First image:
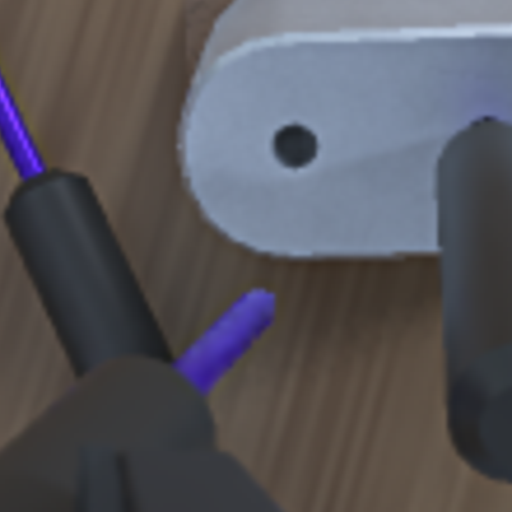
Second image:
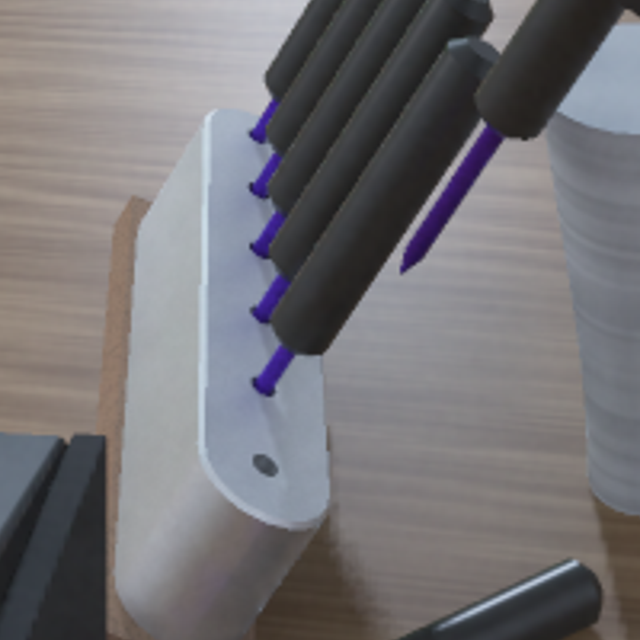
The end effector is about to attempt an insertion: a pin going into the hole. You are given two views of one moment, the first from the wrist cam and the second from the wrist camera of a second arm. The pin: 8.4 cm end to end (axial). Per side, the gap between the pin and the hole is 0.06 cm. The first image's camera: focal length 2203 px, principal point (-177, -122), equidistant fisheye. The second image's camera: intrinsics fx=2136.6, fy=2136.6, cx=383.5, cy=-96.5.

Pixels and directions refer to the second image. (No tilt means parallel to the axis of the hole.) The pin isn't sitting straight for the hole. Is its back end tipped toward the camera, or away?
Toward
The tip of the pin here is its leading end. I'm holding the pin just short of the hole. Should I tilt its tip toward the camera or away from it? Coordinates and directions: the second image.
Toward the camera.
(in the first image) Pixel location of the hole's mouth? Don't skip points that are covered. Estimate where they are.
(294, 146)
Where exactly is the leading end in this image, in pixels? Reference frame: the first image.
(270, 295)
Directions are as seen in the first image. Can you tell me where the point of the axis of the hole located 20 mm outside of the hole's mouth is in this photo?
(283, 216)
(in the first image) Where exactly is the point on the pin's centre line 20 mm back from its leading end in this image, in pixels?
(194, 375)
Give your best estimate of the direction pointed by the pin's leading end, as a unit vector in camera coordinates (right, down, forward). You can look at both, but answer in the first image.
[0.43, -0.09, 0.90]
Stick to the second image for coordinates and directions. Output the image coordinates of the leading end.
(400, 273)
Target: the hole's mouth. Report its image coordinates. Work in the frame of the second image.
(265, 465)
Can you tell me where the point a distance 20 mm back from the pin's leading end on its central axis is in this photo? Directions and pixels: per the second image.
(467, 173)
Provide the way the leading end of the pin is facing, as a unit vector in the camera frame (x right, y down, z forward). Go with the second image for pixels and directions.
[-0.42, 0.73, 0.53]
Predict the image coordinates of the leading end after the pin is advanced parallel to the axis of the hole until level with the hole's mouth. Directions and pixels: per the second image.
(270, 467)
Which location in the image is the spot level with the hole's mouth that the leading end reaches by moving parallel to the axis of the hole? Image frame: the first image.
(293, 154)
